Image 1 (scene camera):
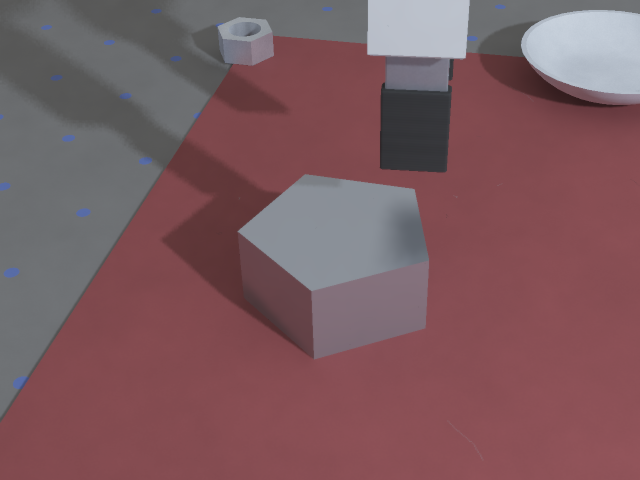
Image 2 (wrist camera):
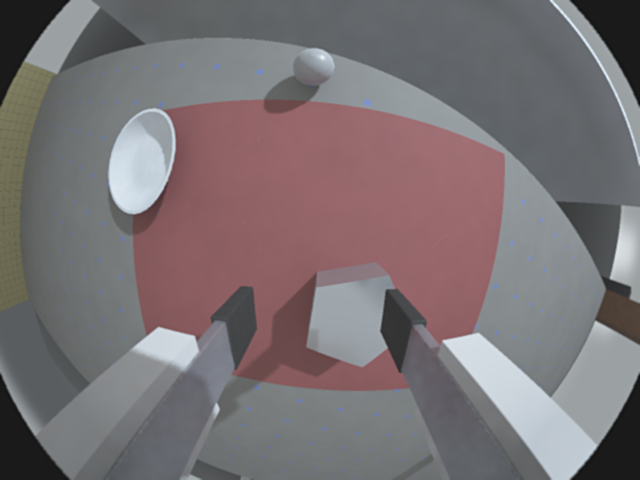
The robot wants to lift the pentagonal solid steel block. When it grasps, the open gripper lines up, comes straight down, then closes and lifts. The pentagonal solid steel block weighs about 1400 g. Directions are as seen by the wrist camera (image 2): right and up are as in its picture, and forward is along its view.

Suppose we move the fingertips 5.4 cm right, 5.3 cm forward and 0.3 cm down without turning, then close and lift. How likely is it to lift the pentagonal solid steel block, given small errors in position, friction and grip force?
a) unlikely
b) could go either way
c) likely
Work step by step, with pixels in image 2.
Open fingertips: (345, 292) and (425, 290)
Their height above the table: 2.4 cm
Way in: a finger hits the pentagonal solid steel block at (347, 283).
Answer: a

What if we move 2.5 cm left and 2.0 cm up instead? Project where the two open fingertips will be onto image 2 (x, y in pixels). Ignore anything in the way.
(212, 270) and (336, 275)

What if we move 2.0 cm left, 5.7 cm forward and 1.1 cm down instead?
(252, 299) and (337, 302)

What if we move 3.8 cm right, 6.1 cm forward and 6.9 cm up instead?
(324, 199) and (405, 203)

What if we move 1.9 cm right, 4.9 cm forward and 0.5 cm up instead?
(299, 283) and (388, 283)
